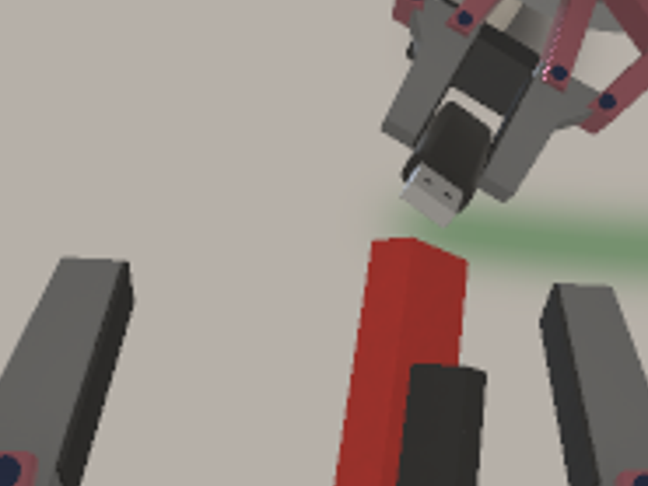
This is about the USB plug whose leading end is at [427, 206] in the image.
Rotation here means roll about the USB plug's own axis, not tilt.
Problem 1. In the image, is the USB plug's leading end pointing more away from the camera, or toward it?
toward

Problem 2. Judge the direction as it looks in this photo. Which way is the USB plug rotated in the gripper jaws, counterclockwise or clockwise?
clockwise
